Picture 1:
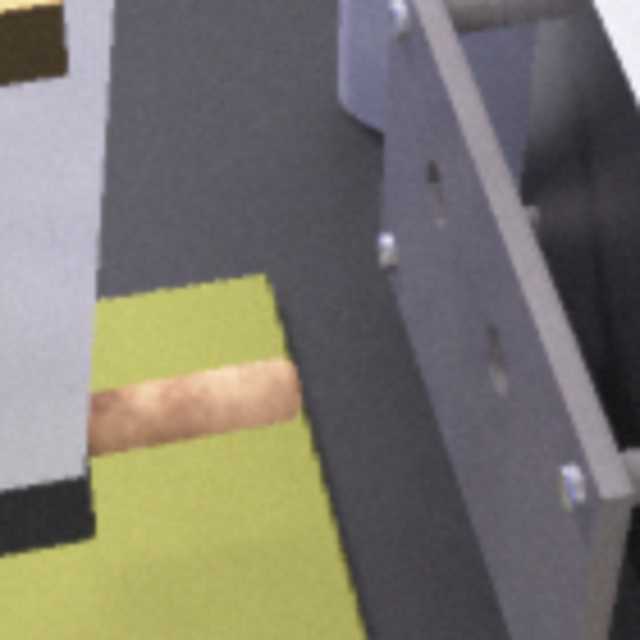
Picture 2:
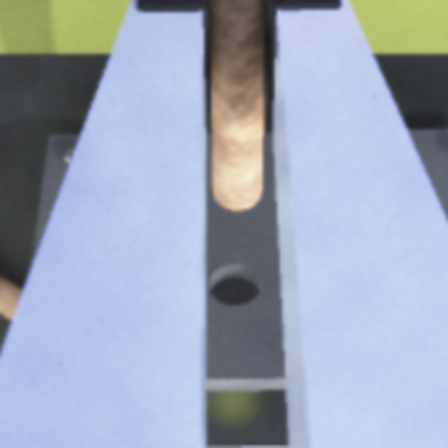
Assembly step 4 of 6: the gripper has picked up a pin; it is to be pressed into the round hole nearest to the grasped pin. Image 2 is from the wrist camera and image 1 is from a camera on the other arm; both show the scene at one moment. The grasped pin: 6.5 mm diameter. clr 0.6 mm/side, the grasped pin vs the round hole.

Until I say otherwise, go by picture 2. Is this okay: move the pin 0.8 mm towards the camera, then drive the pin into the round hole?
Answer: No. That move goes the wrong way. Move the pin 0.8 mm away from the camera. Then slide it straight in.
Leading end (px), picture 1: (296, 387)
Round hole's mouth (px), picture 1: (496, 358)
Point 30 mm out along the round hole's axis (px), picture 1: (210, 410)
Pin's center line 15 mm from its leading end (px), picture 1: (151, 414)
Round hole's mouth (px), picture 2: (234, 284)
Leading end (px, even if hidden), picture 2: (237, 196)
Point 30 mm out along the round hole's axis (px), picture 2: (234, 146)
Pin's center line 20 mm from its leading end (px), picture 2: (237, 87)
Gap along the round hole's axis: 21.0 mm
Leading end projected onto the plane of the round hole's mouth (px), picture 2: (237, 288)
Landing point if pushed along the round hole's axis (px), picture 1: (495, 351)
